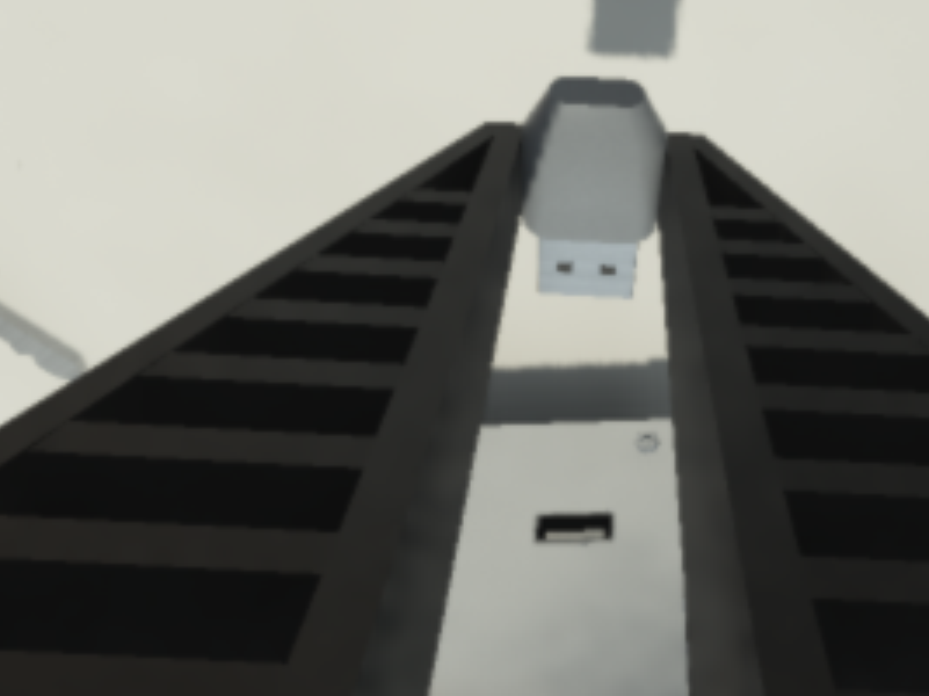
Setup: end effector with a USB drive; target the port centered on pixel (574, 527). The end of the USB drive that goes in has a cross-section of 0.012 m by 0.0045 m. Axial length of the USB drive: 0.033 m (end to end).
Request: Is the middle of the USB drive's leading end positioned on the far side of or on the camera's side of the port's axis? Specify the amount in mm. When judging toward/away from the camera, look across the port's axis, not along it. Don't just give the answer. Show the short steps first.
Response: Tip at (585, 283), port at (574, 527)
Gap along the axis ≈ 64.0 mm
Pushed straight in, it lands at (617, 579)
Its miss has a component of 57.3 px towards the camera
Scale that way ≈ 5.28 px/mm
Offset = 57.3 / 5.28 = 10.9 mm
Answer: 10.9 mm to the camera's side
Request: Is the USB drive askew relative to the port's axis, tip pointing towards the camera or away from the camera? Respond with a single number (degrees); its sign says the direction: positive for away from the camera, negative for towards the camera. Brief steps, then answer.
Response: Tip at (585, 283)
30 mm back along its center line: (596, 111)
If it were straight, that would be at (564, 85)
The difference has a component of 25.8 px towards the camera
At about 4.94 px/mm, that's 25.8 / 4.94 = 5.2 mm
Its back end leans asin(5.2 / 30) = 10° that way, so its tip points away from the camera
Answer: 10
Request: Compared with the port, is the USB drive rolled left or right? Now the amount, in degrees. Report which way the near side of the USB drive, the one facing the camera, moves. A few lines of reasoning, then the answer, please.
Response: Across its tip, its midline runs from (538, 280) to (632, 286)
Matched to the port, that would run from (538, 281) to (632, 285)
So it's rolled about 1° left
Answer: 1° left
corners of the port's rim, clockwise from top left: (537, 516), (612, 513), (611, 539), (535, 542)
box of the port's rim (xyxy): [535, 513, 612, 542]
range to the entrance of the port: 20.2 cm
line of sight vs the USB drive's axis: 38°
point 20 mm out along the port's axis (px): (563, 449)
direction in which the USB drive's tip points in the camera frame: [-0.06, 0.70, 0.71]
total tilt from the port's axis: 12°
